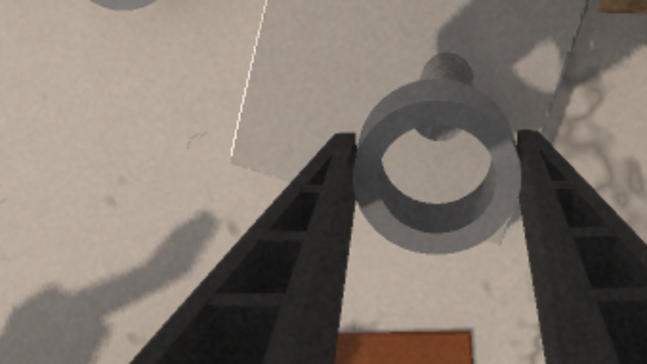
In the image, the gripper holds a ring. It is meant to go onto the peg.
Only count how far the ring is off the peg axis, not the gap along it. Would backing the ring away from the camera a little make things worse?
Yes
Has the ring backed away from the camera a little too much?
Yes
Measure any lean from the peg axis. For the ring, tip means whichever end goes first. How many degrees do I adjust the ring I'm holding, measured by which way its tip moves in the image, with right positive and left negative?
5°
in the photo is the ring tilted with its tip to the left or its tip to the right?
left
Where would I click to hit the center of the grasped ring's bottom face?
[436, 153]
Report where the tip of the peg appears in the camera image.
[438, 114]
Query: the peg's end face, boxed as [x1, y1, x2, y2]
[410, 87, 467, 141]
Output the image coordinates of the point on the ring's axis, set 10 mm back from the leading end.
[437, 178]
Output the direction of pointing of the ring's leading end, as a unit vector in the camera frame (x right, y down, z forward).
[-0.01, -0.34, 0.94]
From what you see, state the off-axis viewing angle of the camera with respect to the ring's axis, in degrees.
22
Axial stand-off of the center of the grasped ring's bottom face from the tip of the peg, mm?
1.2 mm
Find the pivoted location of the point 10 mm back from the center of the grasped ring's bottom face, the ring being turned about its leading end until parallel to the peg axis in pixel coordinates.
[431, 178]
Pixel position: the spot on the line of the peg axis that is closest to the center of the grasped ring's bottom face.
[438, 116]
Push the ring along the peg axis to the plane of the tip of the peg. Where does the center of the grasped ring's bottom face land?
[437, 150]
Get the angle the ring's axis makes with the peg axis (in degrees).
5
